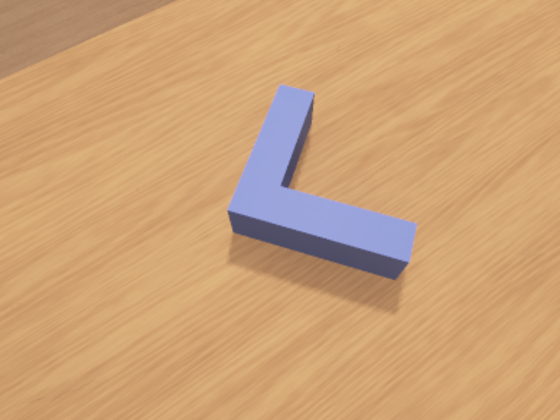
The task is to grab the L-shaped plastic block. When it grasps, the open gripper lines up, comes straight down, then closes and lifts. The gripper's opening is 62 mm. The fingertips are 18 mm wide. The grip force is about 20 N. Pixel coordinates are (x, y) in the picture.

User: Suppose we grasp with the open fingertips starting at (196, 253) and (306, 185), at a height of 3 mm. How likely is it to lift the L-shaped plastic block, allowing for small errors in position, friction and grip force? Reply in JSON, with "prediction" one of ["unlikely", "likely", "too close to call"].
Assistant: {"prediction": "too close to call"}
